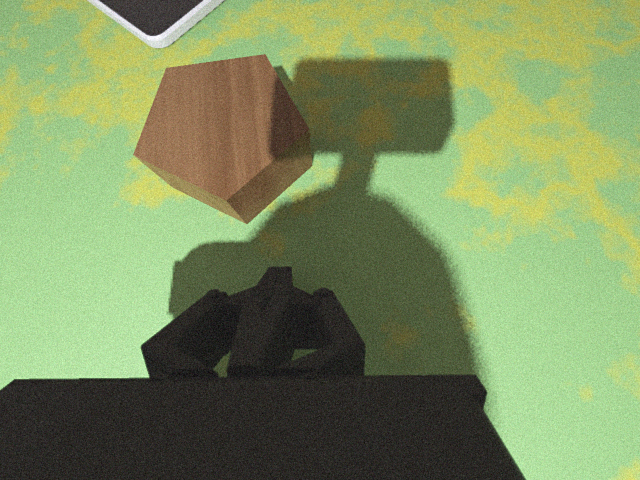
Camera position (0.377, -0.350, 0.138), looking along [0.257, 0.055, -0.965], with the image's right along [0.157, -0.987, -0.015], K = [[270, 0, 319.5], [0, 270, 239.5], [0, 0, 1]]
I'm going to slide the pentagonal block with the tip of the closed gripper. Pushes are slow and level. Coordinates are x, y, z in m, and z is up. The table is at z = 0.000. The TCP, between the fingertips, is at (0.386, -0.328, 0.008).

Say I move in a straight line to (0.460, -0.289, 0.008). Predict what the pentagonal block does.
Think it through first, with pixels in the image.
The push goes from (281, 285) to (239, 144).
In the image, it goes mostly up.
The center of mass is at (231, 139). Projected to the push's height, it's at (236, 148).
The push's line passes through the center of mass.
Pushing up, through the center of mass, slides it with almost no turn.
Answer: It slides along with almost no turn.

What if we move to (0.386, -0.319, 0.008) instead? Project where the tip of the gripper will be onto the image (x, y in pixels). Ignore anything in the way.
(263, 282)
